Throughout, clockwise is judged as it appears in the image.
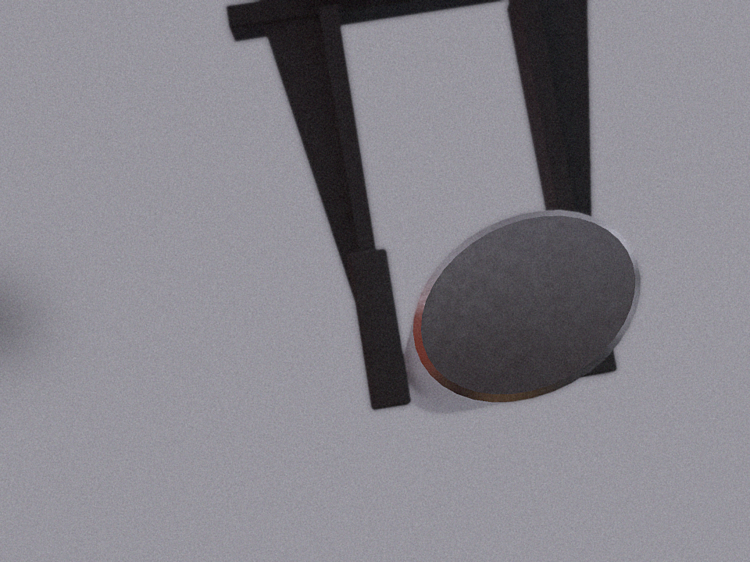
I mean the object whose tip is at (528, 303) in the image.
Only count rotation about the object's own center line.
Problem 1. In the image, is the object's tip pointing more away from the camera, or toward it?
Toward
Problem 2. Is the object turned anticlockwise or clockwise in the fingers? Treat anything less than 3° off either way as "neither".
Anticlockwise
